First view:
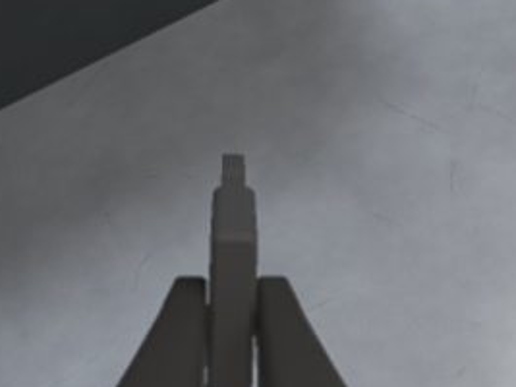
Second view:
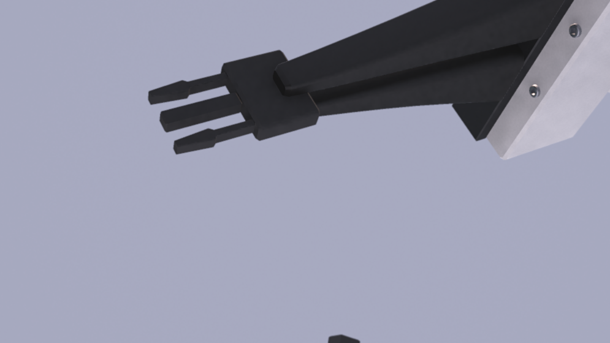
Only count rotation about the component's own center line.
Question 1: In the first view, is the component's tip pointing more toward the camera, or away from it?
away
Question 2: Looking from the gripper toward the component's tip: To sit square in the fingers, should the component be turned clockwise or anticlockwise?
anticlockwise
